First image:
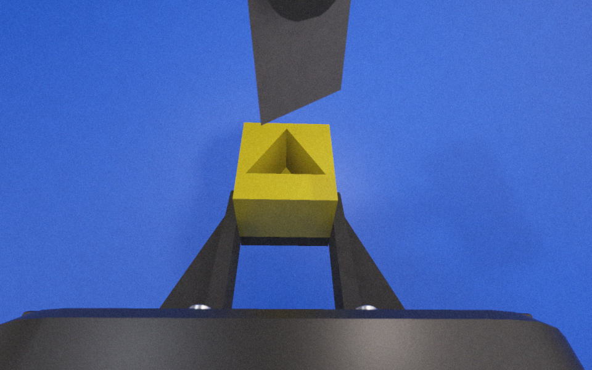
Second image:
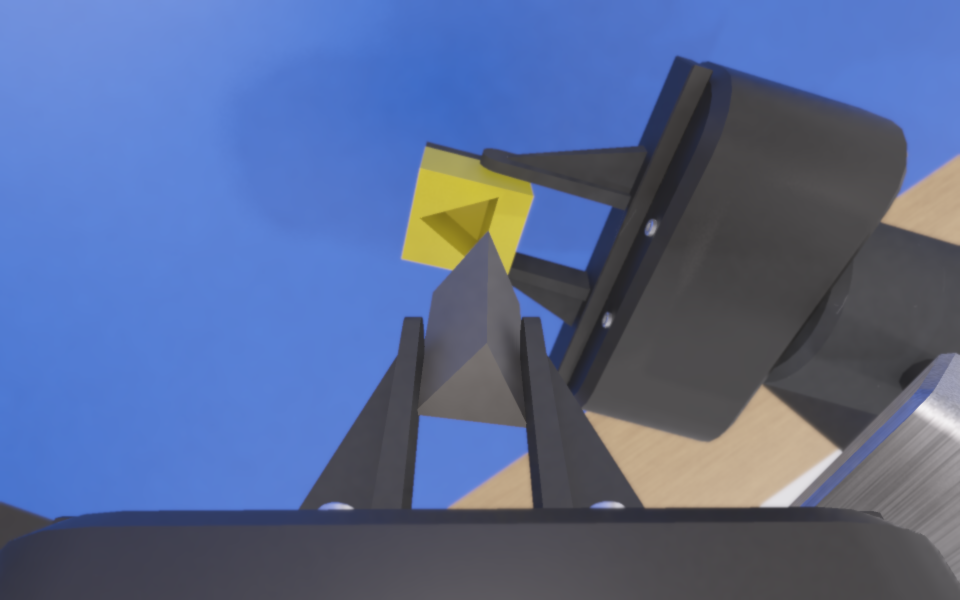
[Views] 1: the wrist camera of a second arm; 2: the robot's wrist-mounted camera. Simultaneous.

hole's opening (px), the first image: (286, 157)
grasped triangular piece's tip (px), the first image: (286, 93)
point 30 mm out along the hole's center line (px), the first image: (287, 73)
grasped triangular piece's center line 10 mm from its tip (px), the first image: (285, 55)
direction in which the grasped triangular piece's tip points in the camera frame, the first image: [0.01, 0.66, 0.75]
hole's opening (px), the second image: (465, 228)
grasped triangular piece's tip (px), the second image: (480, 276)
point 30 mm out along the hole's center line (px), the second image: (463, 278)
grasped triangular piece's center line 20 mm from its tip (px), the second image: (478, 322)
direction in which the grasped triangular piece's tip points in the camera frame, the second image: [0.02, -0.57, 0.82]
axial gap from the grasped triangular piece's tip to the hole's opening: 27.2 mm
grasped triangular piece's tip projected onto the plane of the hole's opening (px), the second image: (479, 232)
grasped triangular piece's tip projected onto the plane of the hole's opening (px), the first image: (285, 167)
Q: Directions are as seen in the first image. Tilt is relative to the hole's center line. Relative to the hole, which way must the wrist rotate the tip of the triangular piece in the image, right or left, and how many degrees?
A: Left, 2 degrees
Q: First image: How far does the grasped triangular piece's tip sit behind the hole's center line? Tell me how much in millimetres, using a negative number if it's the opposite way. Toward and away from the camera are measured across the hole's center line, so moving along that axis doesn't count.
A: -4.5
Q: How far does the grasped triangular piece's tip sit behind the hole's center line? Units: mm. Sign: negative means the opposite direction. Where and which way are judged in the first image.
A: -4.5
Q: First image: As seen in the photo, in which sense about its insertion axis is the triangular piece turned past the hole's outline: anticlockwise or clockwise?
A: anticlockwise
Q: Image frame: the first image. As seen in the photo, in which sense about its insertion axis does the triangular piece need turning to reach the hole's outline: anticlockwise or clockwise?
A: clockwise
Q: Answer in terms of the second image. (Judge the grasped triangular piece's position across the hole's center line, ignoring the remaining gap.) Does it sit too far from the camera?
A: Yes.
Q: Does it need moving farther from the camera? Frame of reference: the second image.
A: No.
